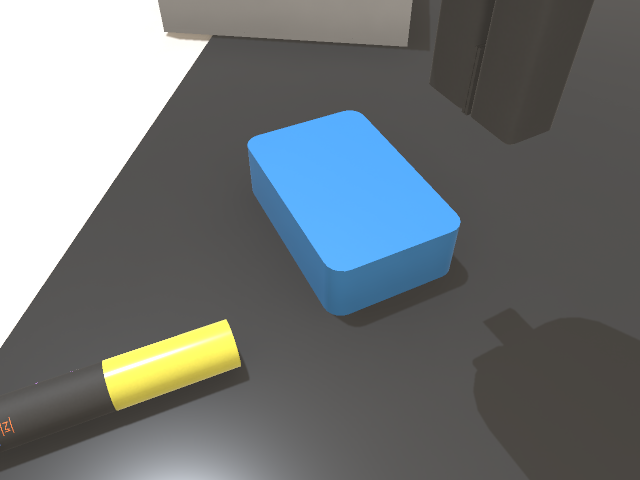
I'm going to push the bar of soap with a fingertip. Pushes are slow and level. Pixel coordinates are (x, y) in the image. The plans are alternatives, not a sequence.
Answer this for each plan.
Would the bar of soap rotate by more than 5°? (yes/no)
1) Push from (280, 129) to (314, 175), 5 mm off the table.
no
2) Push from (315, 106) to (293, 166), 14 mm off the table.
yes
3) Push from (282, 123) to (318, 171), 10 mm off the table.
no
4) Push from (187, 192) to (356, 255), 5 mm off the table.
yes
